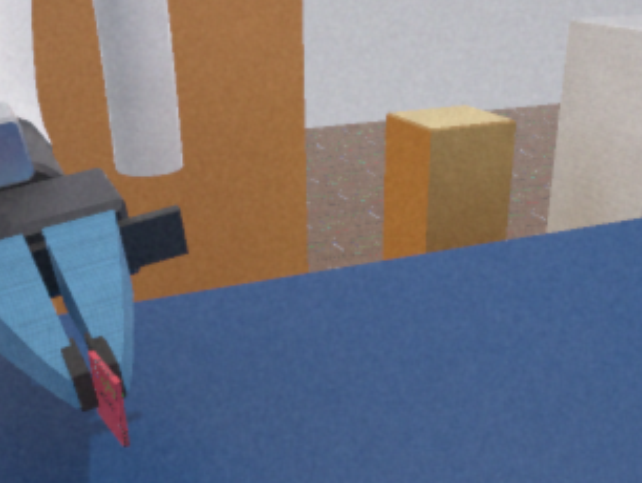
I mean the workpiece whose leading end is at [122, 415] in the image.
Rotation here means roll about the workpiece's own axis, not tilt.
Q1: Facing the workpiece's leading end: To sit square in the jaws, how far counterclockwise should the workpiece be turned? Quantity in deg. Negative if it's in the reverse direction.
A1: 7
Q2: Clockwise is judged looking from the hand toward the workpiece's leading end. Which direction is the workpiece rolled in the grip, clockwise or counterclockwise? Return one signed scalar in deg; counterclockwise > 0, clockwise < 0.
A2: 7
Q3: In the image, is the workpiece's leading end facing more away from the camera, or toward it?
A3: Toward
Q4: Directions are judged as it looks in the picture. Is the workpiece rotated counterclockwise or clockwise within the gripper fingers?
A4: Clockwise
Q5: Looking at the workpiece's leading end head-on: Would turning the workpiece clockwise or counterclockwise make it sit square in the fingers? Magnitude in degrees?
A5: Counterclockwise, 7°
